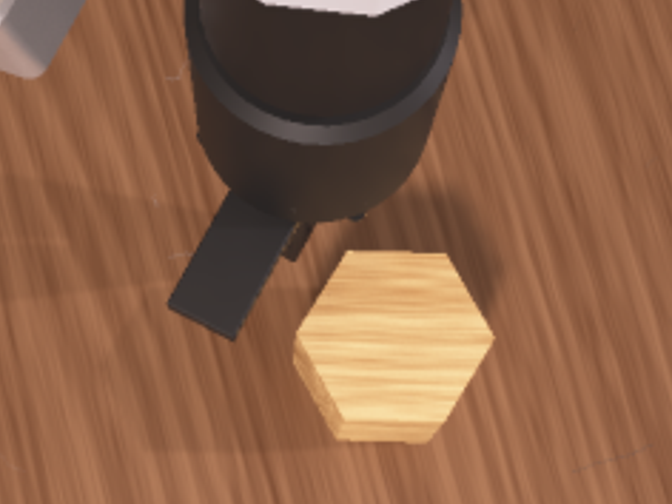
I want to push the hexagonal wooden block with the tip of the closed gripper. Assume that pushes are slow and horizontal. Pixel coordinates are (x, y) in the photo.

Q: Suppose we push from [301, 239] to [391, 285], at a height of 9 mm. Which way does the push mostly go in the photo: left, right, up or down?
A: right

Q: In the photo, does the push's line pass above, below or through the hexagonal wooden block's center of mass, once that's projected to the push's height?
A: Above it

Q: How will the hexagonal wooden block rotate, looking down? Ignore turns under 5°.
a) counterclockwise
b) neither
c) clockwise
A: c
